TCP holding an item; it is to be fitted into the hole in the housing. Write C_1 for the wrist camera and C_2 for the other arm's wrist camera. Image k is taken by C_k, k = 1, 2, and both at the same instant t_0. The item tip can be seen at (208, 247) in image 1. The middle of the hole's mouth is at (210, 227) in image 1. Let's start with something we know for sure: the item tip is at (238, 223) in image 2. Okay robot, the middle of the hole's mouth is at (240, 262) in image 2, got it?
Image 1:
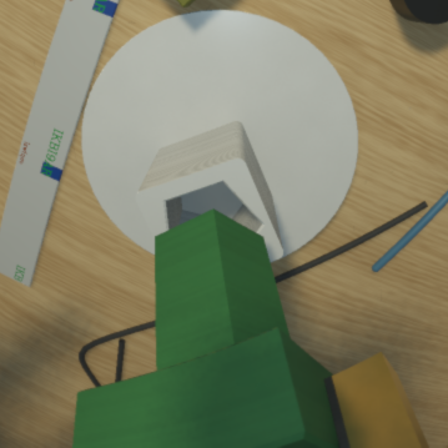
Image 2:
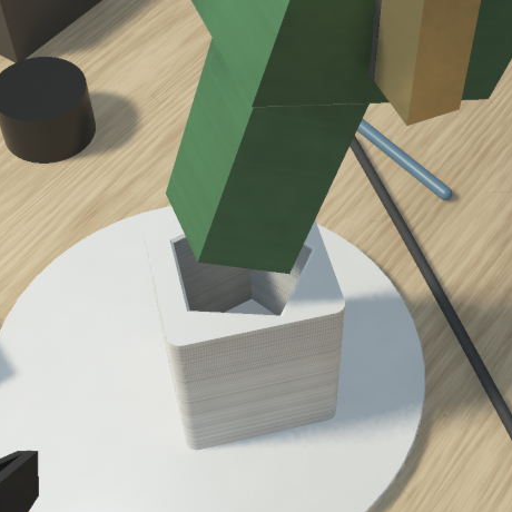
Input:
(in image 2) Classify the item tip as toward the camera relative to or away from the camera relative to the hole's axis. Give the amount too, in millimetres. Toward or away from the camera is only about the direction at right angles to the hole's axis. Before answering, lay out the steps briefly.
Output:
Image 2: tip at (238, 223), hole at (240, 262)
Image 1: tip at (208, 247), hole at (210, 227)
Let g be the gap along the axis, d the offset away from image 2's camera, and s the offset to the right in image 2
s ≈ 0.0 mm
In image 2 it looks 8.9 mm out along the axis: 0.62 g + 0.78 d = 8.9
In image 1 it looks 0.0 mm across the axis (right is positive): 0.95 d + 0.3 s = 0.0
Solving: g = 14.4 mm, d = 0.0 mm
=> 0.0 mm

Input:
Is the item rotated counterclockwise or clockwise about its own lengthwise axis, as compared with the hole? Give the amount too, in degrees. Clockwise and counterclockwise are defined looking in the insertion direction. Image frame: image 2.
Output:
counterclockwise, 9°

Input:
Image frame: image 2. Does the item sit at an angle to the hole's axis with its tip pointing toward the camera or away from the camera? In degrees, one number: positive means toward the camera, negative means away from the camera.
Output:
+4

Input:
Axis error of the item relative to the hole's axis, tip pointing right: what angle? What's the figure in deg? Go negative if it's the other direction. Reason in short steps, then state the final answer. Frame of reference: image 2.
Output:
Tip at (238, 223)
50 mm back along its center line: (306, 46)
If it were straight, that would be at (227, 51)
The difference has a component of 80.3 px right
At about 5.22 px/mm, that's 80.3 / 5.22 = 15.4 mm
Its back end leans asin(15.4 / 50) = 18° that way, so its tip points left
=> -18

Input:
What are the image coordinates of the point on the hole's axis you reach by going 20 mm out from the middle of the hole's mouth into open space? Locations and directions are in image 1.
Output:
(207, 255)

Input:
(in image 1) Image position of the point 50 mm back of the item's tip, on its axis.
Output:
(226, 380)

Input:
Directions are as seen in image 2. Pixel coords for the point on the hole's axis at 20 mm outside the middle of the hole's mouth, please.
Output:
(237, 207)

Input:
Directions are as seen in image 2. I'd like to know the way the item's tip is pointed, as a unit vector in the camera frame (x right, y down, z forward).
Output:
[-0.31, 0.63, 0.71]

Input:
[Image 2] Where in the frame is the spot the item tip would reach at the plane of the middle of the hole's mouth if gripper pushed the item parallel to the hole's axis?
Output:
(240, 262)

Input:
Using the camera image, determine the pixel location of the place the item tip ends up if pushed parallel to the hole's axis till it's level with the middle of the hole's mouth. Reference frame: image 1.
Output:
(210, 227)
